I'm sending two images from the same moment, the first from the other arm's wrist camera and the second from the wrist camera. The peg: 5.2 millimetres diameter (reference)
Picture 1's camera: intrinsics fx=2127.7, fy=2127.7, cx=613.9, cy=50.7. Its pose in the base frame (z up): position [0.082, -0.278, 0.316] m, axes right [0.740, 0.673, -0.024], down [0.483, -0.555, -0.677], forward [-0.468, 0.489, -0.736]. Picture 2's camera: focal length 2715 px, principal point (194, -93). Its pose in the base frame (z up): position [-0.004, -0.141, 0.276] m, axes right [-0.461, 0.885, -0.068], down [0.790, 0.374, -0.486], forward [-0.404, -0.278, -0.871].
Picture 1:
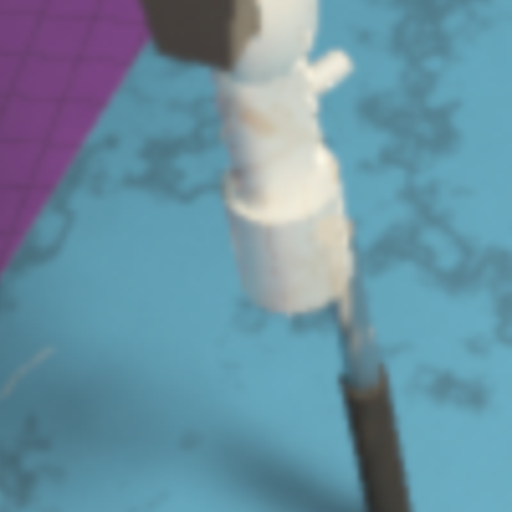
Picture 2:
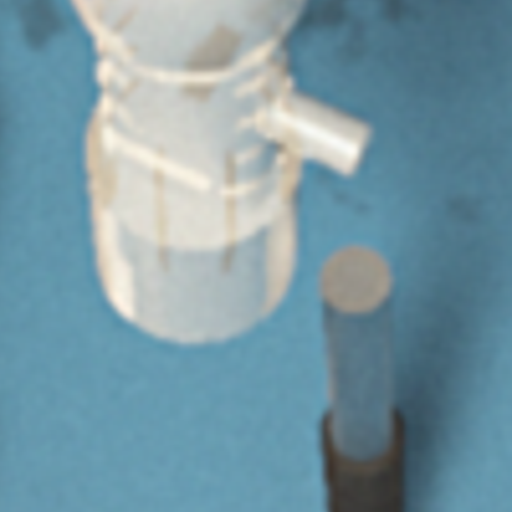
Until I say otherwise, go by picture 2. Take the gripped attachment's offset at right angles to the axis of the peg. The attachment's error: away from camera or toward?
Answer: Away from the camera.
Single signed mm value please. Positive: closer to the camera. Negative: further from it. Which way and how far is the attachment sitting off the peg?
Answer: -2
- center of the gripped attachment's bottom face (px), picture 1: (296, 271)
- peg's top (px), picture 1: (334, 230)
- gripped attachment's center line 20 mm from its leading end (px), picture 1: (278, 167)
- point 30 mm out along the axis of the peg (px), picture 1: (305, 83)
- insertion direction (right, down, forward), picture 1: [0.02, 0.68, 0.74]
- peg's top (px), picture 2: (355, 279)
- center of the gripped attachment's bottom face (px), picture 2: (196, 249)
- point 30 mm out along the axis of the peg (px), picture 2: (347, 108)
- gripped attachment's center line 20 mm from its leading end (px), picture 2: (194, 135)
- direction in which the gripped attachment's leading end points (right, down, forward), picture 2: [0.01, 0.49, 0.87]
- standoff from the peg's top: 5 mm
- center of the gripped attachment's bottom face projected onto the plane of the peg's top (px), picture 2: (201, 276)
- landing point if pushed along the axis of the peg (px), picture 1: (301, 295)
